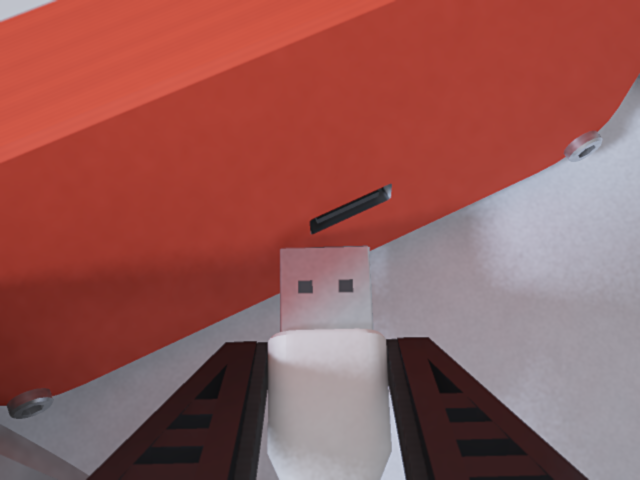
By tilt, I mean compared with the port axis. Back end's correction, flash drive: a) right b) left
a
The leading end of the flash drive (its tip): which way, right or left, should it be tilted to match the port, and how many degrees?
Left, 24°
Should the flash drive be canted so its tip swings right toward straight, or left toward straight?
Left
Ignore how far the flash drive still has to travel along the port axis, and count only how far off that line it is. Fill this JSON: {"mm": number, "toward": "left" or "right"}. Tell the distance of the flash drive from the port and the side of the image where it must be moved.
{"mm": 6.0, "toward": "right"}
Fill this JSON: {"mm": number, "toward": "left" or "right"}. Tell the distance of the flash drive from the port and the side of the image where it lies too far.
{"mm": 6.0, "toward": "left"}
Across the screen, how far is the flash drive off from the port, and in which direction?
6.0 mm to the left
